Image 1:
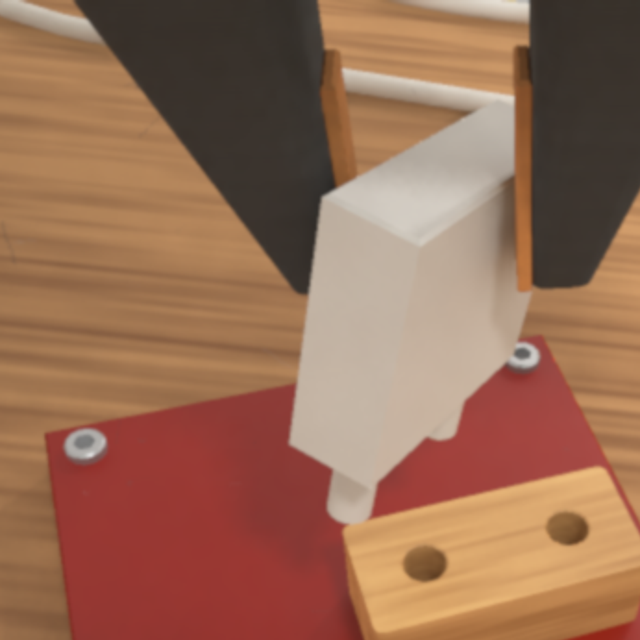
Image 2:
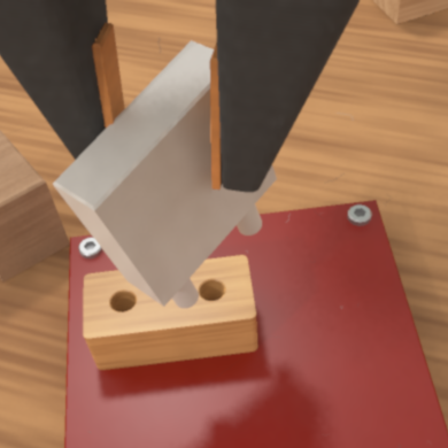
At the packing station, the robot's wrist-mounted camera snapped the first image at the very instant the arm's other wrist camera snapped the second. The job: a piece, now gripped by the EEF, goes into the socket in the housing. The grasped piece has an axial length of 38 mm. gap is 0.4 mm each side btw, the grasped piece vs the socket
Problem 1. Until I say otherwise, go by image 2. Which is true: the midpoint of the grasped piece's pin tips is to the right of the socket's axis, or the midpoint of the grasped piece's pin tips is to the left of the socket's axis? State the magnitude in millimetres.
11.3 mm right
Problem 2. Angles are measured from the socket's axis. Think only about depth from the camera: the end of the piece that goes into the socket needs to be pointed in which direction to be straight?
Toward the camera
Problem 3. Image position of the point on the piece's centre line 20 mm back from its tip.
[185, 197]
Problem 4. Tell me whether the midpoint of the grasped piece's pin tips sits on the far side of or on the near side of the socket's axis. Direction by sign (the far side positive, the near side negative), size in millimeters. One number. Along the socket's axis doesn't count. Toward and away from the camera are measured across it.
-4.7
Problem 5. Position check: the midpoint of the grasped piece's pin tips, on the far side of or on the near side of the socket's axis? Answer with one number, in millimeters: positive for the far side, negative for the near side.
-4.7
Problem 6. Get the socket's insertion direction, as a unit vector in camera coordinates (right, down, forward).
[0.06, 0.55, 0.83]
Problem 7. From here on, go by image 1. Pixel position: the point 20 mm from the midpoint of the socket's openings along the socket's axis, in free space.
[504, 434]
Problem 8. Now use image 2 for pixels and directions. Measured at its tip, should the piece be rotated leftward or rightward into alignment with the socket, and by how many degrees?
Leftward, 13°
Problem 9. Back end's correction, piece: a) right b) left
a
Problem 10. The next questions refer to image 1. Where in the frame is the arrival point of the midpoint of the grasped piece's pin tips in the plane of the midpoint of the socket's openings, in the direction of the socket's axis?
[398, 541]
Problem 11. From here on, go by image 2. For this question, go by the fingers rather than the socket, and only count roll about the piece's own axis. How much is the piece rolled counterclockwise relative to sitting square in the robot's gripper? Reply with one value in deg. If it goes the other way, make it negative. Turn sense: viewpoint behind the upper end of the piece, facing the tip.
-30
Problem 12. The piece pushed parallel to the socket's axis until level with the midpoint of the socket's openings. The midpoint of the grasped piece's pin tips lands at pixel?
[224, 304]
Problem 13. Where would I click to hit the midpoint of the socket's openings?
[167, 295]
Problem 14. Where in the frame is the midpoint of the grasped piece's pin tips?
[219, 262]
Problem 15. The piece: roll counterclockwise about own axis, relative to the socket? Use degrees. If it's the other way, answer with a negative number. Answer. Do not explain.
+42
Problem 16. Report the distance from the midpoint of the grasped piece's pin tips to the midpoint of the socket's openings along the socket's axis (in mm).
13.6
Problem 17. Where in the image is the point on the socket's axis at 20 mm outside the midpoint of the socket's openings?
[152, 231]
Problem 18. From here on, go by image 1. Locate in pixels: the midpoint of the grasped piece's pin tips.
[394, 469]
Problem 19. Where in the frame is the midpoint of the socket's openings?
[497, 544]
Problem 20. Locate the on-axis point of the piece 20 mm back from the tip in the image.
[426, 324]
